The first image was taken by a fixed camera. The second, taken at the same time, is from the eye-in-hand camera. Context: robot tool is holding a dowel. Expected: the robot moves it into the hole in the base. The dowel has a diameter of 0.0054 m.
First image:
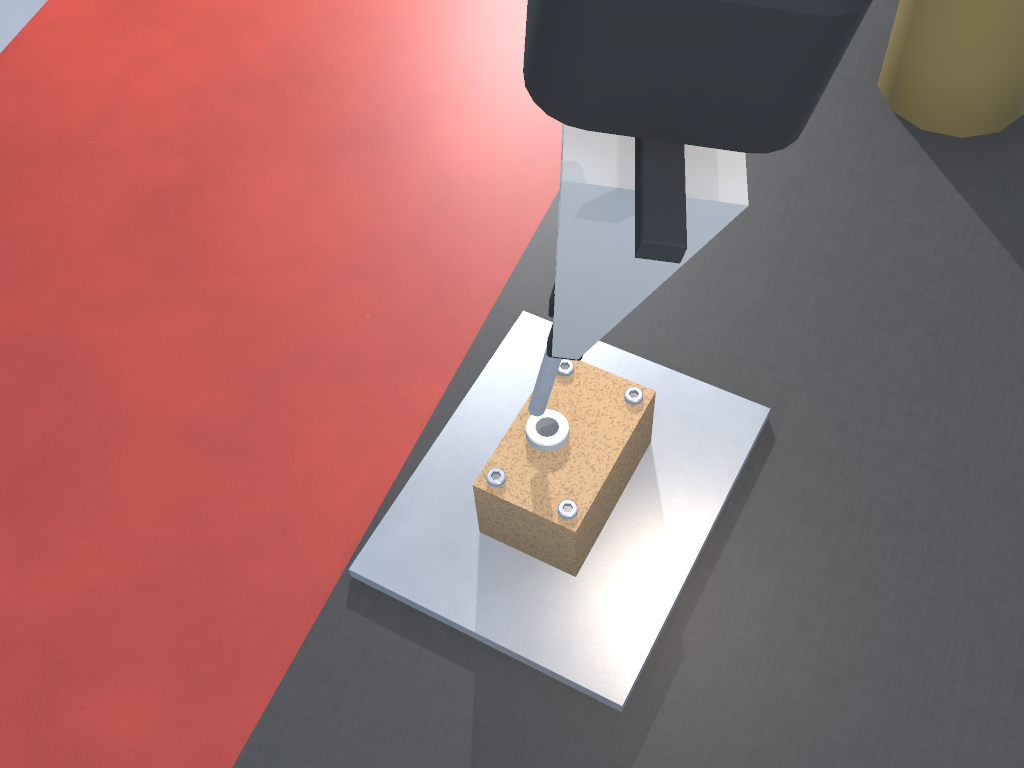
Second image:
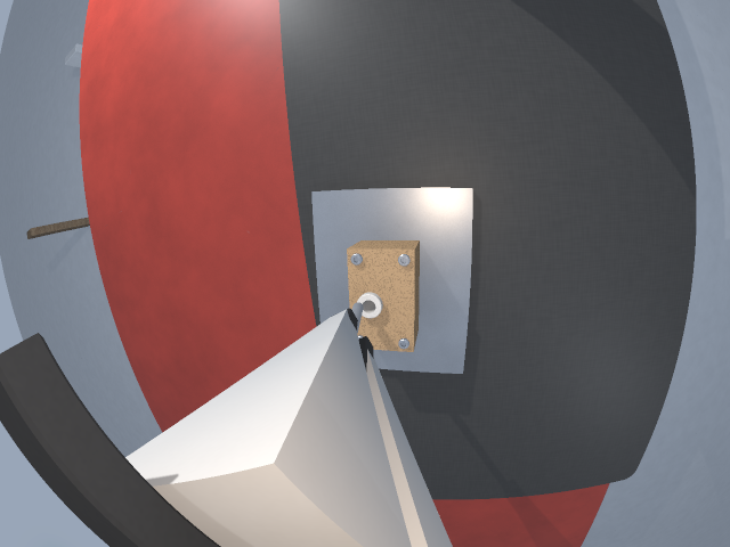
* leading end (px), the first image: (536, 409)
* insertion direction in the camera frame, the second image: [0.24, -0.24, 0.94]
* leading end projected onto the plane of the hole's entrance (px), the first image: (537, 418)
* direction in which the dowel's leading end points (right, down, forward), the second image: [0.06, -0.18, 0.98]
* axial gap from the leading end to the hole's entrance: 5.4 mm
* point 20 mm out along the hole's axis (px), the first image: (545, 391)
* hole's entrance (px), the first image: (547, 426)
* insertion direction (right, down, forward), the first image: [0.05, 0.57, 0.82]
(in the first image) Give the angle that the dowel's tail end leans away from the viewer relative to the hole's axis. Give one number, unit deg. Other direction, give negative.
-2.1
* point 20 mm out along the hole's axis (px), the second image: (359, 320)
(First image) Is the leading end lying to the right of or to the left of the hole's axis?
left
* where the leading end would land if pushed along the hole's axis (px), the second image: (360, 303)
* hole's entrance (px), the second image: (368, 306)
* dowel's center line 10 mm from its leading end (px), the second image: (356, 312)
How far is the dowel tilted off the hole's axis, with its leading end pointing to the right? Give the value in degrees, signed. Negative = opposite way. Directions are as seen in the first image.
-11.1
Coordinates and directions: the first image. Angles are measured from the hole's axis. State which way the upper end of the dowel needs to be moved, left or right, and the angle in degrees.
Left, 11.1 degrees
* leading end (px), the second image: (358, 307)
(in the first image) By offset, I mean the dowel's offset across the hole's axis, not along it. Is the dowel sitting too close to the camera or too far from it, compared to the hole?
Too far
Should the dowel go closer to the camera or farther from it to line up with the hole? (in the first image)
Closer
